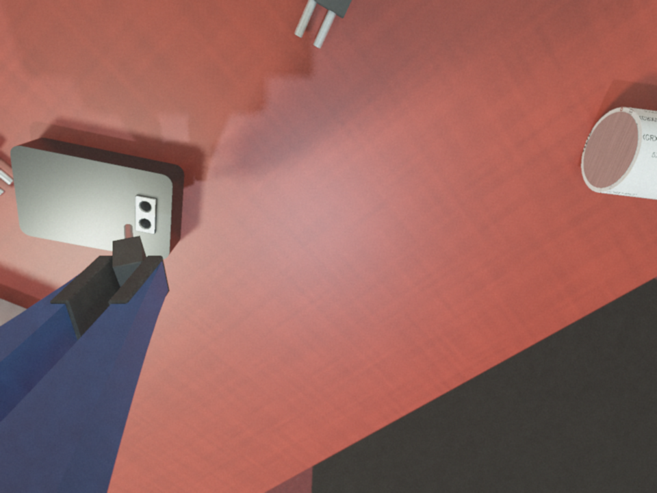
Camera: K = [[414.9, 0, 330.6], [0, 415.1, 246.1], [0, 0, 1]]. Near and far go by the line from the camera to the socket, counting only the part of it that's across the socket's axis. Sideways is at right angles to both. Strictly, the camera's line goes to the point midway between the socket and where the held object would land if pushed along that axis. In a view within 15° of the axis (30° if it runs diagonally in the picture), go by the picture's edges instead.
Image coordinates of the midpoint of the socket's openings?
[145, 215]

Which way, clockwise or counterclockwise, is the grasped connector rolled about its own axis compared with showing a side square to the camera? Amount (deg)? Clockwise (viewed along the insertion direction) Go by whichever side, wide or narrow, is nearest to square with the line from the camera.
Counterclockwise, 10°

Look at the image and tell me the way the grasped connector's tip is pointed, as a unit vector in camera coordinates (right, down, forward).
[-0.38, -0.59, 0.71]

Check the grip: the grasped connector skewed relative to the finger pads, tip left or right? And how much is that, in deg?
Left, 23°

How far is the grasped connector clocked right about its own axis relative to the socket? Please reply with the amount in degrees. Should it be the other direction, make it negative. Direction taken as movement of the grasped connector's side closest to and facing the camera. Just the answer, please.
-12

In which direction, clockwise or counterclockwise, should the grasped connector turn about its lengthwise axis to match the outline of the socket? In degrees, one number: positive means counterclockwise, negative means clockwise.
-12

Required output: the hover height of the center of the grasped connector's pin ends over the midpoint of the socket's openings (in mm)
18.6 mm

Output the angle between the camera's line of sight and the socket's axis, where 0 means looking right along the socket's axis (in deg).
32°

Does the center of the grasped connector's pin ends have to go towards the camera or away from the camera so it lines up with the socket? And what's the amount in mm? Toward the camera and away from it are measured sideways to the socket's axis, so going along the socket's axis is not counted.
Away, 0.9 mm

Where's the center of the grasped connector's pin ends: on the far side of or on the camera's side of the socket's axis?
Camera's side

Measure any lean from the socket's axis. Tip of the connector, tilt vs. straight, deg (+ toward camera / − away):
-9°

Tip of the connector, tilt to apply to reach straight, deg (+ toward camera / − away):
9°

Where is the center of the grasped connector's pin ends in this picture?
[130, 235]

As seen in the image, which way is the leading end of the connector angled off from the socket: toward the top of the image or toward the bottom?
top

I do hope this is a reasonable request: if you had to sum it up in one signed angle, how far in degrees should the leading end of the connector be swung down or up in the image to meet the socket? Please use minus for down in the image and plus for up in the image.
-25°

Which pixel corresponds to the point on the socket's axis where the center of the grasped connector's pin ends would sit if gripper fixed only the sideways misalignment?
[125, 233]
